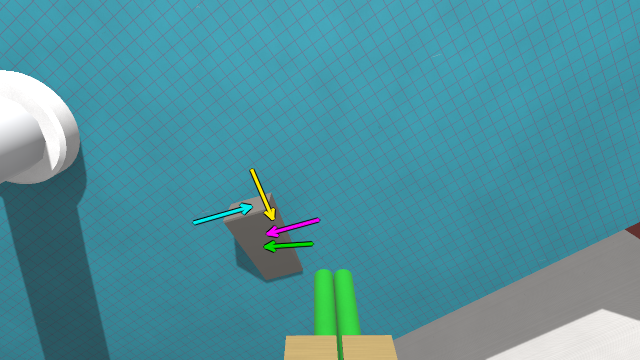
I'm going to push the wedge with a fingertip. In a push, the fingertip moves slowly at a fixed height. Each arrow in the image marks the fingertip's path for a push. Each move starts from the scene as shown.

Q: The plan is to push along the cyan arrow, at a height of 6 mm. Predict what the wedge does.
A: It slides, and turns clockwise by about 30° (seen from above).

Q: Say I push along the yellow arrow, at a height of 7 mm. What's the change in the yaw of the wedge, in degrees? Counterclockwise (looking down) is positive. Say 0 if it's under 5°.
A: -22

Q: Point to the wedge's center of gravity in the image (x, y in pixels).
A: (262, 233)
